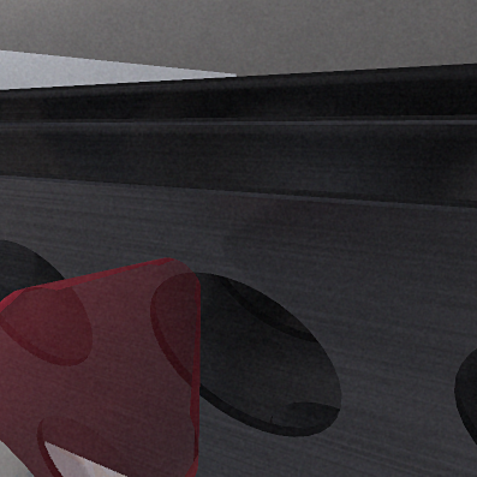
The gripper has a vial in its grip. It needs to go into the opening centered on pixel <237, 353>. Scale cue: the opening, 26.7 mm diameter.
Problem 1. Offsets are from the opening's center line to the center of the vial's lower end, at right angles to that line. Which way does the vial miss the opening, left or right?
left

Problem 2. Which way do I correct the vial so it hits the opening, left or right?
right

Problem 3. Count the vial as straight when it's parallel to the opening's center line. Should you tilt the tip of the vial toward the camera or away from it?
toward

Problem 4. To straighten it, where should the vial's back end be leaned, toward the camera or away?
It should be leaned away from the camera.

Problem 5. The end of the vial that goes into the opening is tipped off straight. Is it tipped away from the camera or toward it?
away

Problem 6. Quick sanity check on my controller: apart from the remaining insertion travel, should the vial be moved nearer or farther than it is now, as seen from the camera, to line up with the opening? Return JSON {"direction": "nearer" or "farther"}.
{"direction": "farther"}
